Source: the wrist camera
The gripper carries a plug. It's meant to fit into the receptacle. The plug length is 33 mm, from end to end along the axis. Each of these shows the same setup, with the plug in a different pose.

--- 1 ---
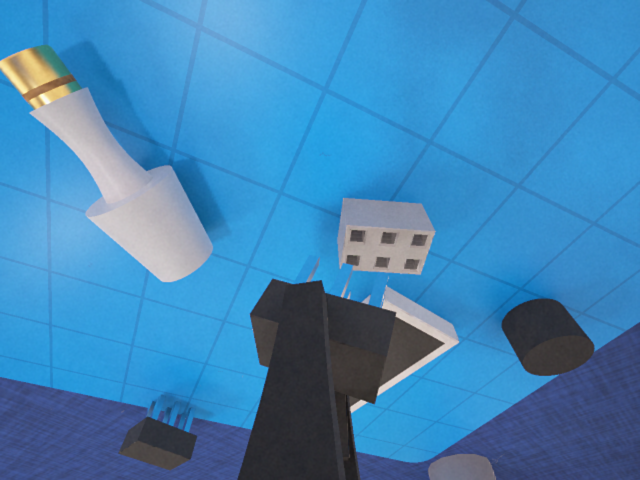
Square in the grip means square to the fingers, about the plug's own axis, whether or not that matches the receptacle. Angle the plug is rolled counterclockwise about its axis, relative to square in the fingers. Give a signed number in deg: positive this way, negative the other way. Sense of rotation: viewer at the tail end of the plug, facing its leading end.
-12
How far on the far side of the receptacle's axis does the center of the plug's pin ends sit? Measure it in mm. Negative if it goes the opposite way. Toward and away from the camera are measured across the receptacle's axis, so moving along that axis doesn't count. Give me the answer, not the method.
-4
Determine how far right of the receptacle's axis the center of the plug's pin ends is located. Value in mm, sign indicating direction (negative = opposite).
-16
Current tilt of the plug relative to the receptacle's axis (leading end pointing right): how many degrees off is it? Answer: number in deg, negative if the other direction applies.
+20
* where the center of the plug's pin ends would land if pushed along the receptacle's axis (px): (343, 250)

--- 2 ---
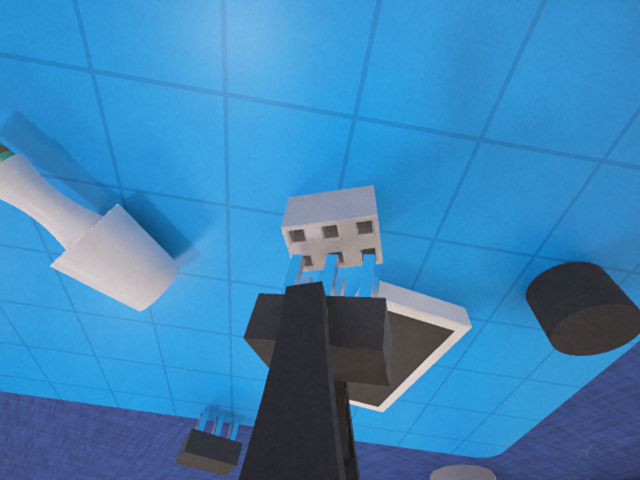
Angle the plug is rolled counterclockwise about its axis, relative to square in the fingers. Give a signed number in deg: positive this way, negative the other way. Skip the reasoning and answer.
-1
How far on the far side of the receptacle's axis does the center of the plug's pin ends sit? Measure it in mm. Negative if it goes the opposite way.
+2
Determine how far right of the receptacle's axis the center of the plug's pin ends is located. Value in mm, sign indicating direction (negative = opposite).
+2
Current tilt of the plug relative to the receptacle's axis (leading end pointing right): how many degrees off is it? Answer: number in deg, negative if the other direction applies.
+6
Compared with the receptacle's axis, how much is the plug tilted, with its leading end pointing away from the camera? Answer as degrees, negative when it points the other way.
-12
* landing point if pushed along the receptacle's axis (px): (337, 251)

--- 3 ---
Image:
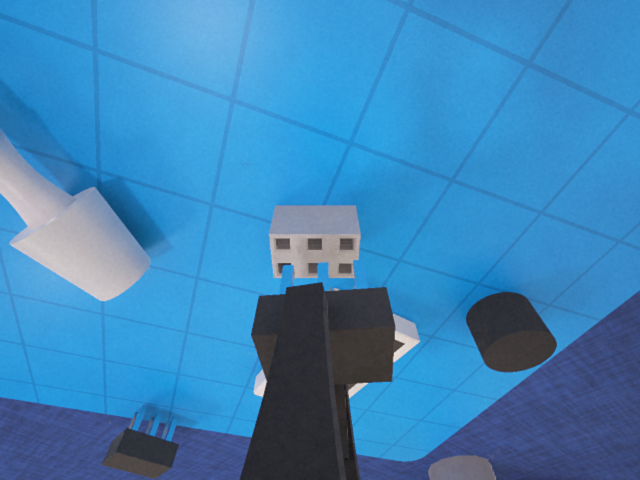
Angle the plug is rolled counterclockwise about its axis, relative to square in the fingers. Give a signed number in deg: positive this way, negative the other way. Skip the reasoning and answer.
-6
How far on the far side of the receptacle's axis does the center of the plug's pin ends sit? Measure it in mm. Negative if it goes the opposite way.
0
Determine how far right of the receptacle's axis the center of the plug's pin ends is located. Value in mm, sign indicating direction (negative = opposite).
+4
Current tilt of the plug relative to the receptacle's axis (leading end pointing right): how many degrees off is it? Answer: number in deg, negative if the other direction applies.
0
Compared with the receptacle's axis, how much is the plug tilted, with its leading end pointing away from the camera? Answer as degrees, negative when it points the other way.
0
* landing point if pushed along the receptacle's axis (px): (324, 257)

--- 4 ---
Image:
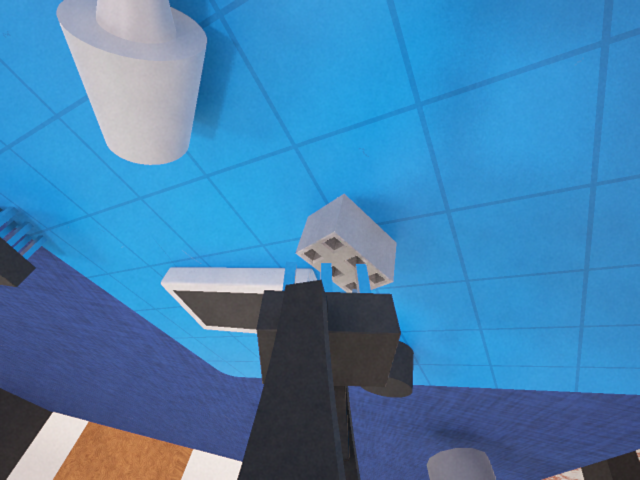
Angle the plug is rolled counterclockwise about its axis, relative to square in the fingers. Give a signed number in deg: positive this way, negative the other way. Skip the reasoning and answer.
-14
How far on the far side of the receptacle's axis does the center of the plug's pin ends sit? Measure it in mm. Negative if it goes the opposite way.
-6
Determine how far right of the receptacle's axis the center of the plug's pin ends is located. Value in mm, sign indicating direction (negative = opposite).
-6
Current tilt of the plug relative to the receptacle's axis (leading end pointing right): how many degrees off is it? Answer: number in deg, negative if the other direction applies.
-11
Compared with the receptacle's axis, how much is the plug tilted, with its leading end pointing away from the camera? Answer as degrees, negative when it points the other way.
+13
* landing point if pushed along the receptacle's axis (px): (331, 255)

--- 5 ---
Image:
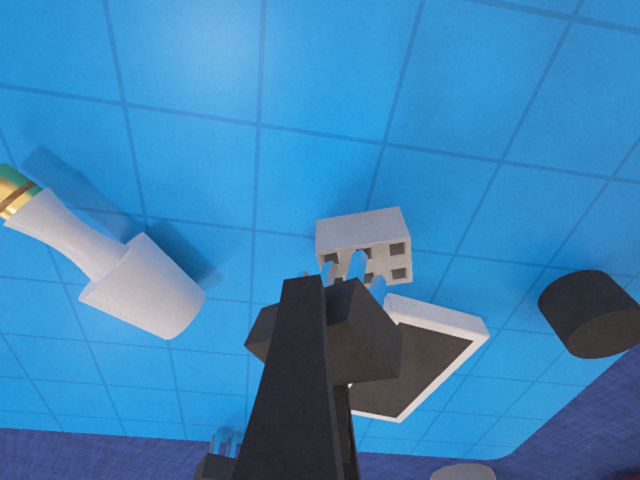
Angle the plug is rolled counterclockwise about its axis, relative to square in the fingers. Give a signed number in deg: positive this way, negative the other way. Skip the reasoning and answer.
+25
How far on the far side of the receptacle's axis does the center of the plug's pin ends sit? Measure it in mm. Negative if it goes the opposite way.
-4
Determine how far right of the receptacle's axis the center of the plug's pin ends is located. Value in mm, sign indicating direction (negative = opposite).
-9
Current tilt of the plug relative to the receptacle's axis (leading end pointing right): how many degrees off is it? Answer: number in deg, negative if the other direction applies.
+15
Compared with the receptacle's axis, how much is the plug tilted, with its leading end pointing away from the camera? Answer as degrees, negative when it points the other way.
-2
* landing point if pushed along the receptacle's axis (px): (339, 263)

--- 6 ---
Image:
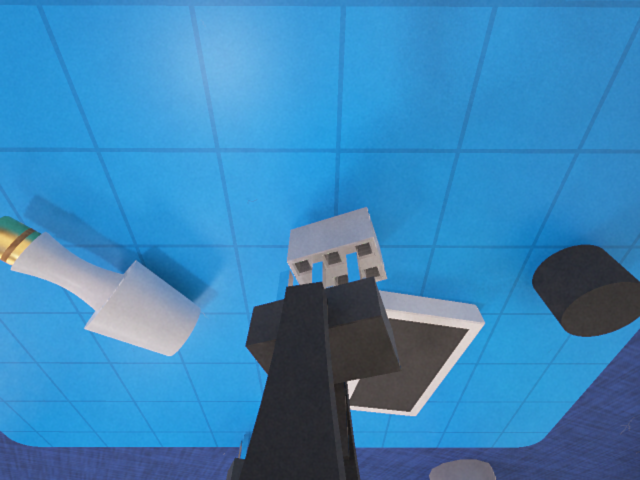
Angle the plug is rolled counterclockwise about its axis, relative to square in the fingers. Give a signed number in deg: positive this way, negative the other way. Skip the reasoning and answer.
+8
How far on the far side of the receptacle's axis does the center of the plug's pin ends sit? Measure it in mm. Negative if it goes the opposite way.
-5
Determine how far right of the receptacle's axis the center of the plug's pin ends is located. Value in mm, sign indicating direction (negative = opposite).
-5
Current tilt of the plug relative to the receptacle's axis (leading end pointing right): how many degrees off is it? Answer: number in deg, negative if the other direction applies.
0
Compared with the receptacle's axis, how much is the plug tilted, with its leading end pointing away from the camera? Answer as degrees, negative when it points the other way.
0
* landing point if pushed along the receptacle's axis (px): (324, 262)

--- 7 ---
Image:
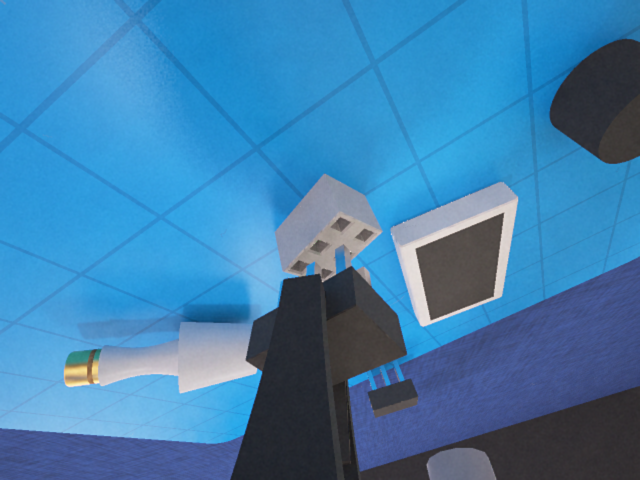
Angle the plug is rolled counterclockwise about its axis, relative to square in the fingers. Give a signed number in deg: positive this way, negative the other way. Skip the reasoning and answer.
+26
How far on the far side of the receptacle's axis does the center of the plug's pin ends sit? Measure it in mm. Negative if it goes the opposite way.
+1
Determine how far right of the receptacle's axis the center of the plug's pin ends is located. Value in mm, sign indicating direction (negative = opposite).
-5
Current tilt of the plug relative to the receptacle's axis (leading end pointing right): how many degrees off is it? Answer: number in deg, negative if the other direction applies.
+10
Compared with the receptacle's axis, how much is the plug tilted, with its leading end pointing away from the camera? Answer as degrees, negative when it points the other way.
+14
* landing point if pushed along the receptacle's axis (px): (318, 258)

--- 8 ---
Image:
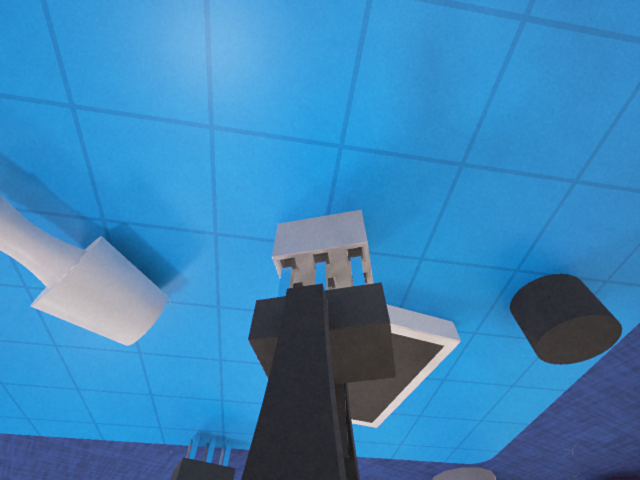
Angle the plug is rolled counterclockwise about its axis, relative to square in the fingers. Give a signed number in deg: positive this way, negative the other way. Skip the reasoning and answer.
0
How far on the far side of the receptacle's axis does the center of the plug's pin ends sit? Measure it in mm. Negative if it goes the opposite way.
0
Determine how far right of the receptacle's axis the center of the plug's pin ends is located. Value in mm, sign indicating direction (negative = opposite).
0
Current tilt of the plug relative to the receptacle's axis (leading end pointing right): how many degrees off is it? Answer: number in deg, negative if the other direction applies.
0
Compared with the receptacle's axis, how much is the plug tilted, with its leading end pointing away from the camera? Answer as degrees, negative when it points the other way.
0
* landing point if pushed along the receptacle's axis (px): (324, 273)
